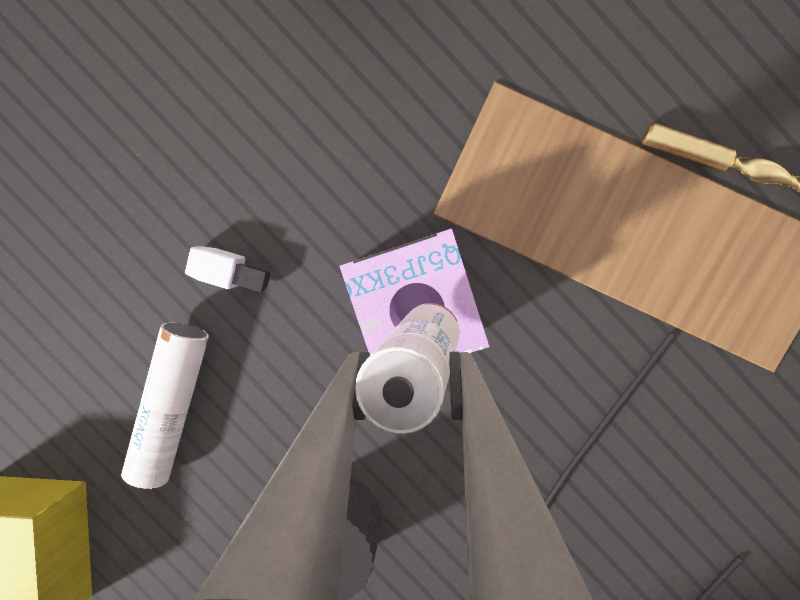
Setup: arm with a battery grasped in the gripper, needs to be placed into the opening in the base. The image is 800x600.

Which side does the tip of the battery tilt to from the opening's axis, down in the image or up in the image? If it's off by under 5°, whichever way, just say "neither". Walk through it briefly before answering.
Tip at [431, 331]
50 mm back along its center line: [409, 372]
If it were straight, that would be at [425, 371]
The difference has a component of 1.1 px down in the image
At about 4.23 px/mm, that's 1.1 / 4.23 = 0.3 mm
Its tail end leans asin(0.3 / 50) = 0° that way
Answer: neither

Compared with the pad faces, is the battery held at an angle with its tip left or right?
right

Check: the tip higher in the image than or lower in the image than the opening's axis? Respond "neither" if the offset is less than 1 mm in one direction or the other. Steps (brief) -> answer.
Tip at [431, 331], opening at [417, 310]
Gap along the axis ≈ 9.9 mm
Pushed straight in, it lands at [432, 325]
Its miss has a component of 14.9 px down in the image
Scale that way ≈ 2.93 px/mm
Offset = 14.9 / 2.93 = 5.1 mm
Answer: lower
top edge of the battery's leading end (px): [431, 302]
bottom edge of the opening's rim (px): [417, 338]
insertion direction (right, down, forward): [0.08, -0.13, 0.99]
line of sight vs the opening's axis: 9°
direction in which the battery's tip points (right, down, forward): [0.16, -0.13, 0.98]
